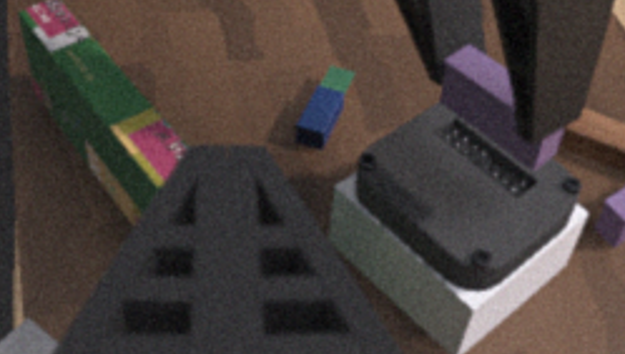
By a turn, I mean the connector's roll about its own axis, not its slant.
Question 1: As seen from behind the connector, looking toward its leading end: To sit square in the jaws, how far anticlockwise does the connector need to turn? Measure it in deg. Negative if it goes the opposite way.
-14
